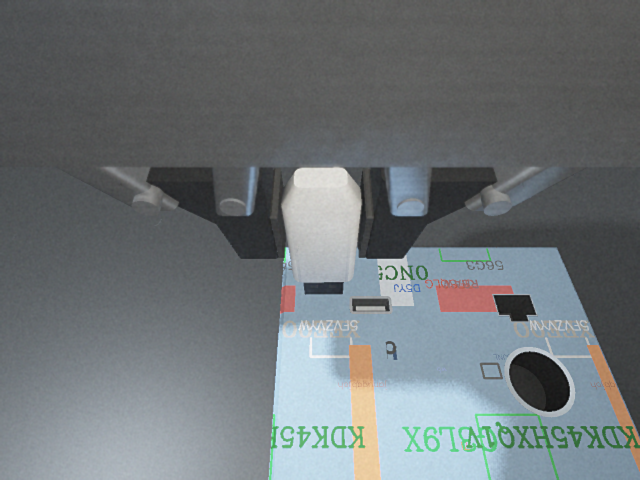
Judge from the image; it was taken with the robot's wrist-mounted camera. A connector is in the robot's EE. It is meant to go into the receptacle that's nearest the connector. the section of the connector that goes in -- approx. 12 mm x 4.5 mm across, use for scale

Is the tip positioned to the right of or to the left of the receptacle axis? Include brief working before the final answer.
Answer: Tip at (323, 288), receptacle at (370, 304)
Gap along the axis ≈ 8.0 mm
Pushed straight in, it lands at (323, 299)
Its miss has a component of 47.3 px to the left
Scale that way ≈ 3.02 px/mm
Offset = 47.3 / 3.02 = 15.7 mm
Final answer: left
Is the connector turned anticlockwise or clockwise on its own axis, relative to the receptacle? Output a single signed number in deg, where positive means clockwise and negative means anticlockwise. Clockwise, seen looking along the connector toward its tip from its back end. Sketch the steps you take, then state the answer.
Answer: Across its tip, its midline runs from (304, 288) to (342, 288)
Matched to the receptacle, that would run from (304, 288) to (342, 288)
So it's rolled about 0°
Final answer: 0
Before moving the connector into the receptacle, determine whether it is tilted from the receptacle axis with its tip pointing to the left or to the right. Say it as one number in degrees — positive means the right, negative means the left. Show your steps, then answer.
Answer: Tip at (323, 288)
30 mm back along its center line: (322, 233)
If it were straight, that would be at (324, 233)
The difference has a component of 2.1 px to the left
At about 3.99 px/mm, that's 2.1 / 3.99 = 0.5 mm
Its back end leans asin(0.5 / 30) = 1° that way, so its tip points to the right
Final answer: 1
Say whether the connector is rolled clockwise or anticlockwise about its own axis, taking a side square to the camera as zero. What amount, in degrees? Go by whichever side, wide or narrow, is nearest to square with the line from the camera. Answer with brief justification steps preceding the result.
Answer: Across its tip, its midline runs from (304, 288) to (342, 288)
Square to the camera, that would run from (304, 289) to (342, 287)
So it's rolled about 1° clockwise
Final answer: 1 degree clockwise
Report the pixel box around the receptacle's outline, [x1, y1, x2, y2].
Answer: [351, 298, 389, 311]
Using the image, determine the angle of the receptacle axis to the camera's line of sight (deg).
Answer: 25
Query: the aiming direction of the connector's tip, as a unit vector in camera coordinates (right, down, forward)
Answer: [0.02, 0.58, 0.82]
